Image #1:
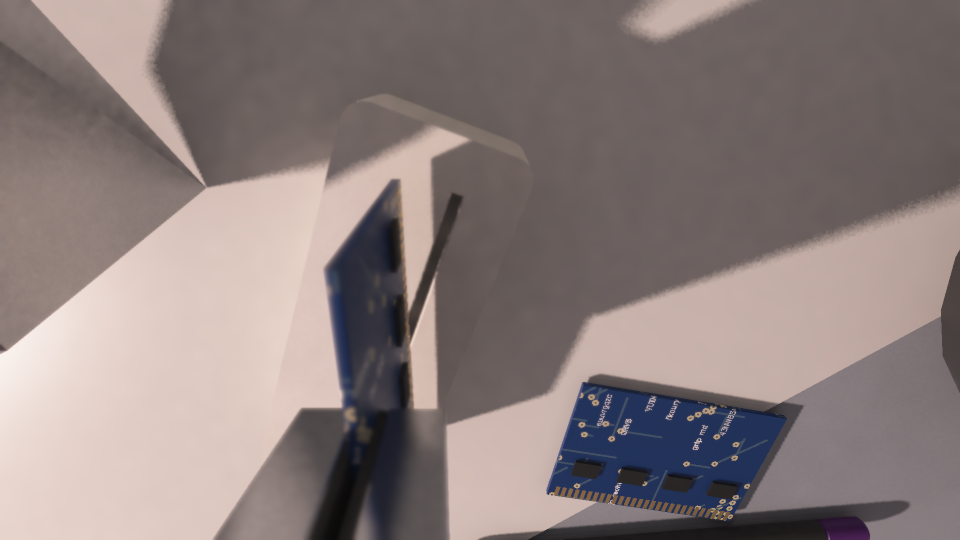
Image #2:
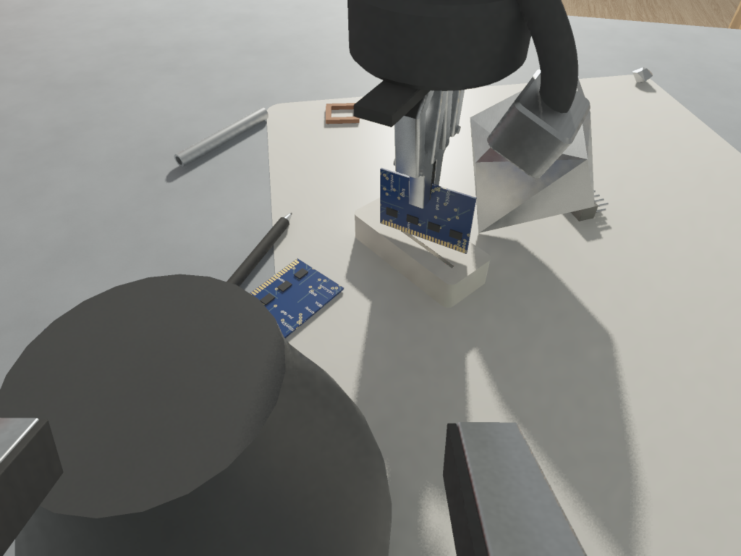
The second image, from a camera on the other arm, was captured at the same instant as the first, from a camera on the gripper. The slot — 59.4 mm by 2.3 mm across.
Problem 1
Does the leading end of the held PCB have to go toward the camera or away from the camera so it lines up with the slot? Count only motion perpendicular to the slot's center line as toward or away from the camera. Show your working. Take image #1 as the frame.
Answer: Image #1: leading end at (405, 321), slot at (412, 323)
Image #2: leading end at (422, 237), slot at (417, 241)
Let g be the gap along the axis, d the offset away from image #1's camera, and s the offset to the right in image #1
s ≈ -1.5 mm
In image #1 it looks 0.0 mm out along the axis: 0.51 g + 0.86 d + 0.01 s = 0.0
In image #2 it looks 2.4 mm out along the axis: 0.75 g + 0.43 d - 0.51 s = 2.4
Solving: g = 3.3 mm, d = -1.9 mm
Final answer: away
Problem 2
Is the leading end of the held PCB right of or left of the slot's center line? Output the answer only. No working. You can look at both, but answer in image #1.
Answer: left
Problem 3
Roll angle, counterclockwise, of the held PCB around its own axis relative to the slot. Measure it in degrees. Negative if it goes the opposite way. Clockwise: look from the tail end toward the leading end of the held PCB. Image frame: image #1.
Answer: 20
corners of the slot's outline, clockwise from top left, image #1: (451, 194), (462, 198), (380, 428), (371, 425)
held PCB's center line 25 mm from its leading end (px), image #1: (382, 400)
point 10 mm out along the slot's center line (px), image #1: (404, 349)
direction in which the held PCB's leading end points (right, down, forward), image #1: [-0.01, -0.40, 0.92]
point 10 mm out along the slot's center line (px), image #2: (418, 229)
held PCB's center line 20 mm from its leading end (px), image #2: (424, 212)
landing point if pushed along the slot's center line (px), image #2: (421, 241)
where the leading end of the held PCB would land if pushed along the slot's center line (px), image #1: (407, 313)
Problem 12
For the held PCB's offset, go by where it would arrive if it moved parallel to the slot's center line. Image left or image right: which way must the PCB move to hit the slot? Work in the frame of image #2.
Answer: Image left
